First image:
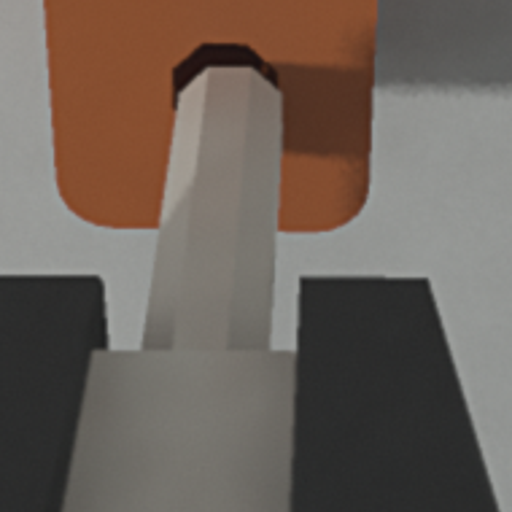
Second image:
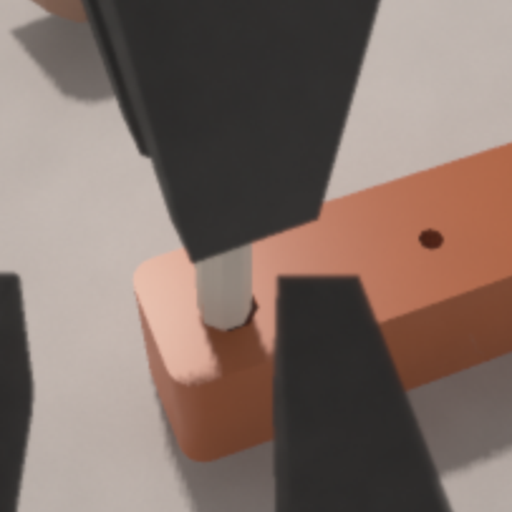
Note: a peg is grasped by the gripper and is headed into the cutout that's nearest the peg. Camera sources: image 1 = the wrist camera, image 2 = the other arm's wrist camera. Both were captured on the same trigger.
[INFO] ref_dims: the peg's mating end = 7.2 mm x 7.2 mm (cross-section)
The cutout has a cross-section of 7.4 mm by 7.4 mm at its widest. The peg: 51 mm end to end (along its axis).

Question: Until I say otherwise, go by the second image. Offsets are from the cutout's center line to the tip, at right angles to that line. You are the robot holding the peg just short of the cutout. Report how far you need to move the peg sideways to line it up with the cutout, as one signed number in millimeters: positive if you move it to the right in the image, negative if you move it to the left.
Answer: +1 mm
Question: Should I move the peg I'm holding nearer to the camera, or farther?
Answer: I should move it farther.
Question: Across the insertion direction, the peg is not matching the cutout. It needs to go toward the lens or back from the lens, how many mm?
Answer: Back from the lens, 1 mm.
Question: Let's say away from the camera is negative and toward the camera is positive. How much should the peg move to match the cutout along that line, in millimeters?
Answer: -1 mm
